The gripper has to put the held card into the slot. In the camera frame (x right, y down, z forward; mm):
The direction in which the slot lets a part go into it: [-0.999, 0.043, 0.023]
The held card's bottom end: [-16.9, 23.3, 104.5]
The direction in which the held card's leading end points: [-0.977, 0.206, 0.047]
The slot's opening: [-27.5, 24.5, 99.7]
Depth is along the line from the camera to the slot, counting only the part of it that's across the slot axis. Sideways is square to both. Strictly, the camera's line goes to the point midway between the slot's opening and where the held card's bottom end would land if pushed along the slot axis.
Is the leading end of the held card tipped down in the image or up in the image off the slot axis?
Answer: down
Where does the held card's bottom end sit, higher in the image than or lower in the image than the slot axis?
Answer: higher
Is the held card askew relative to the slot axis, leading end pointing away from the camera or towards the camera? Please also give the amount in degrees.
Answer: 3° away
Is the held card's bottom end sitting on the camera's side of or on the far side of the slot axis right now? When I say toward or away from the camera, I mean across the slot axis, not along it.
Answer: far side
